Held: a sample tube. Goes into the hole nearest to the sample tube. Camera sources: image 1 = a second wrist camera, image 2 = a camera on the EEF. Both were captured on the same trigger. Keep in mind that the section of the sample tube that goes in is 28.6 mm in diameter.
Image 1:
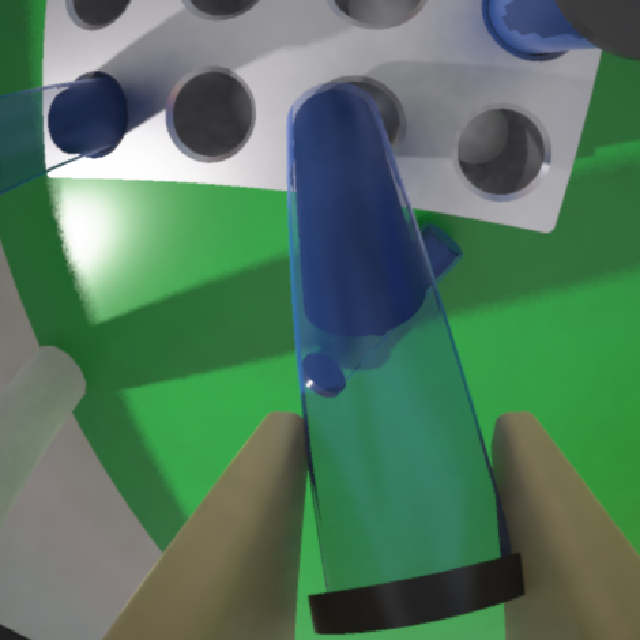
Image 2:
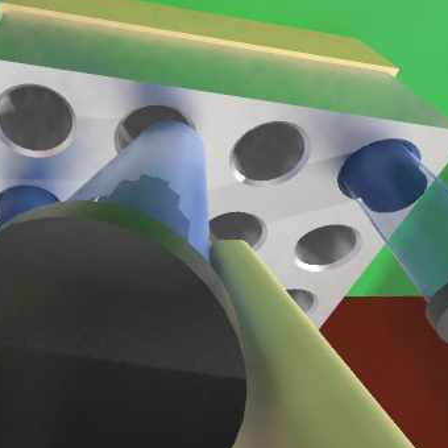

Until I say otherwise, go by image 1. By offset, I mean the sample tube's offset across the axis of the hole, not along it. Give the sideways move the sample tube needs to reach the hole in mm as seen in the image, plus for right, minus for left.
+5.3 mm

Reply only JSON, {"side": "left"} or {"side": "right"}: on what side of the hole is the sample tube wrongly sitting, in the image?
{"side": "left"}

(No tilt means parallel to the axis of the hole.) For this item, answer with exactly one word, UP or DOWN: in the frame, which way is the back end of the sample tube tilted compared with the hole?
DOWN

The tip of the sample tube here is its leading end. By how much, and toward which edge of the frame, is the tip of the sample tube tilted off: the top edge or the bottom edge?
24.0° toward the top edge

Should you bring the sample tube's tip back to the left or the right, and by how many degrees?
The right, 11.1°

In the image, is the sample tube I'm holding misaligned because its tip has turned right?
No

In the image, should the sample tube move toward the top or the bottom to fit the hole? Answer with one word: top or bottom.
bottom

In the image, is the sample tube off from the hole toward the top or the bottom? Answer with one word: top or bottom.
top
